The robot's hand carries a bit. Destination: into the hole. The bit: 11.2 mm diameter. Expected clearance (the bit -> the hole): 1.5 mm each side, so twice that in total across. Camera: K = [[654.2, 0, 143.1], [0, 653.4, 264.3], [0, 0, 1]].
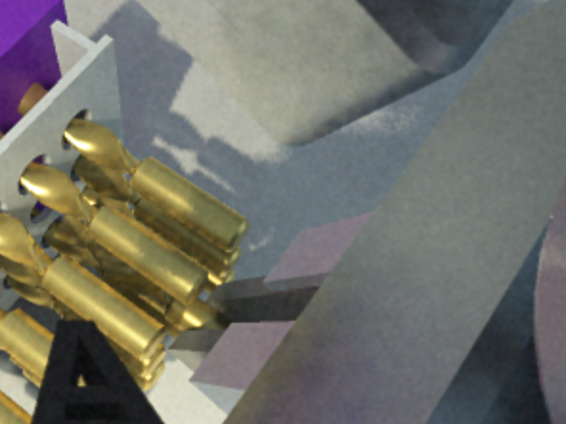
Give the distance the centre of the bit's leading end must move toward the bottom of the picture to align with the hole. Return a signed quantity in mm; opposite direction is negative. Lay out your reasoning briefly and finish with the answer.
Leading end at [63, 222], hole at [45, 205]
Gap along the axis ≈ 8.4 mm
Pushed straight in, it lands at [44, 208]
Its miss has a component of 3.4 px toward the bottom of the picture
Scale that way ≈ 3.08 px/mm
Offset = 3.4 / 3.08 = 1.1 mm
=> -1.1

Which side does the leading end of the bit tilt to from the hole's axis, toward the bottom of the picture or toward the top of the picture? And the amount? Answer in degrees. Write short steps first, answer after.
Leading end at [63, 222]
50 mm back along its center line: [188, 313]
If it were straight, that would be at [189, 312]
The difference has a component of 0.9 px toward the bottom of the picture
At about 3.3 px/mm, that's 0.9 / 3.3 = 0.3 mm
Its tail end leans asin(0.3 / 50) = 0° that way
=> 0 degrees

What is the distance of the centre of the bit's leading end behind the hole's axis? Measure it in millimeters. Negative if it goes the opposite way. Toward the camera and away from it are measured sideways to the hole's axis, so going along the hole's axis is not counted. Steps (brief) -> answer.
Leading end at [63, 222], hole at [45, 205]
Gap along the axis ≈ 8.4 mm
Pushed straight in, it lands at [44, 208]
Its miss has a component of 0.9 px away from the viewer
Scale that way ≈ 1.3 px/mm
Offset = 0.9 / 1.3 = 0.7 mm
=> 0.7
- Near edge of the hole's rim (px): [37, 199]
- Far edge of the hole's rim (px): [52, 210]
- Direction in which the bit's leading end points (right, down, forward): [-0.79, -0.56, 0.25]
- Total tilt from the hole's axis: 0 degrees
